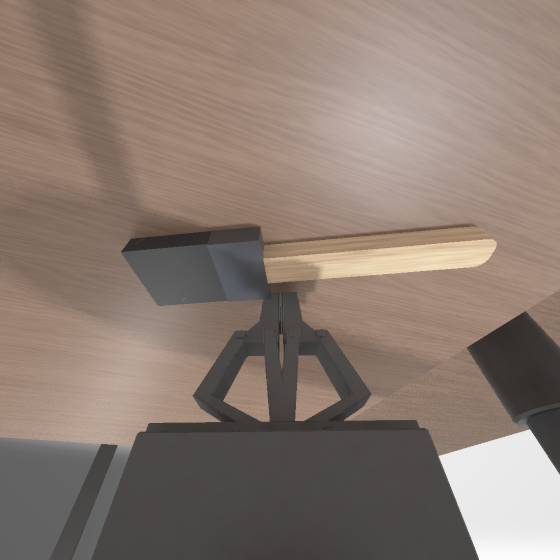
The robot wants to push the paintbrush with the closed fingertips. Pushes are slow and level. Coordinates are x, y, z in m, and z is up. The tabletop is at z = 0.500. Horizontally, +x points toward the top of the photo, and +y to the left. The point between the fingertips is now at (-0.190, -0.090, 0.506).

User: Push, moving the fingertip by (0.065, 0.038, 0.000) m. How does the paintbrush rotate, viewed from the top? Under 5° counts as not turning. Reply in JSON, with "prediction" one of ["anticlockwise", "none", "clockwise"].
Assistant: {"prediction": "clockwise"}

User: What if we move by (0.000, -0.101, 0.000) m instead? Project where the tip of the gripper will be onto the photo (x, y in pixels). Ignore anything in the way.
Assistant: (436, 298)

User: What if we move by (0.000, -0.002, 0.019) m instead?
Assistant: (285, 323)
